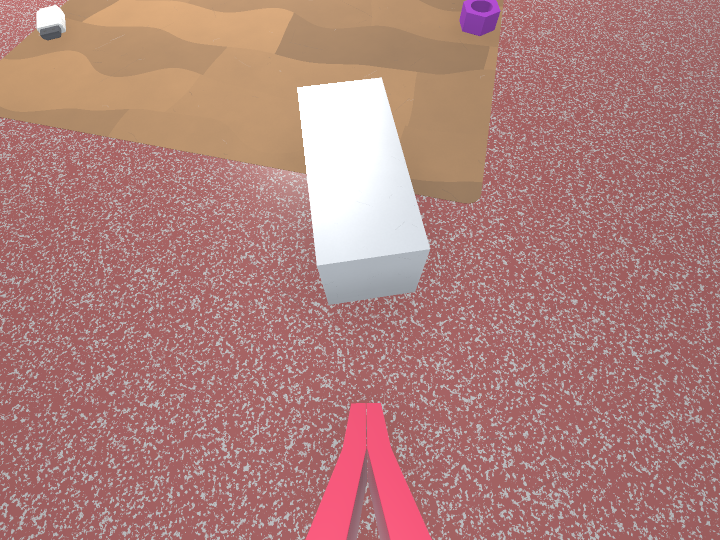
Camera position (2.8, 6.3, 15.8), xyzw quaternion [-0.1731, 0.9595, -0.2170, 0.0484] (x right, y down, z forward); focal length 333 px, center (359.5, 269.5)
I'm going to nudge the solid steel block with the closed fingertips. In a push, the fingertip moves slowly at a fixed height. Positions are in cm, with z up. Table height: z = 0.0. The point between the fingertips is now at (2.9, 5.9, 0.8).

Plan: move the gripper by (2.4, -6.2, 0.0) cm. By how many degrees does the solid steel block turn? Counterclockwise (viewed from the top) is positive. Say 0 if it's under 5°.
0
